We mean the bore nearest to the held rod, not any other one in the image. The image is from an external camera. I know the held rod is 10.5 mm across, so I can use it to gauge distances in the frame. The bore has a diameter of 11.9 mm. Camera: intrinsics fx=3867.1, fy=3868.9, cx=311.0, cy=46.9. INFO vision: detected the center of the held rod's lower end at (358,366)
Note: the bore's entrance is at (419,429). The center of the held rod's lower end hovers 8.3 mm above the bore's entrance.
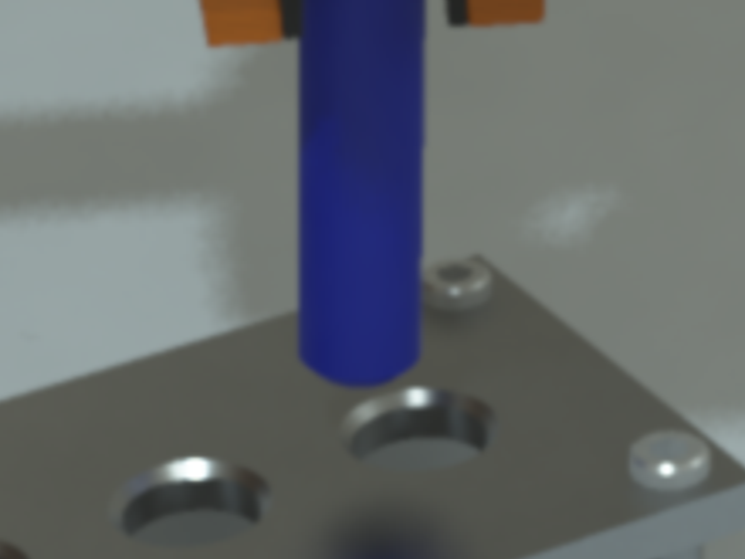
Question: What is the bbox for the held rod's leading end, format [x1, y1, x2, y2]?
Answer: [314, 344, 403, 388]
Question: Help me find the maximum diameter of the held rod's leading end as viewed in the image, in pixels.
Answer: 89
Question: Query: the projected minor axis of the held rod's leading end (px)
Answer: 43
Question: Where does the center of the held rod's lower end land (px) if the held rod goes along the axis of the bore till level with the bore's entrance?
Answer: (365,450)
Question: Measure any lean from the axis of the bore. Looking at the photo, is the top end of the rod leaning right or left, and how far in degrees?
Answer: Right, 5°
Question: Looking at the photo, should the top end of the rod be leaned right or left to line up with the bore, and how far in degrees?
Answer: Left, 5°
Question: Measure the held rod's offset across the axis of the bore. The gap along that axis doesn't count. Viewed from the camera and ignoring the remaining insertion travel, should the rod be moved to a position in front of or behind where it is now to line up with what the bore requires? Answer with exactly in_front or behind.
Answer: behind
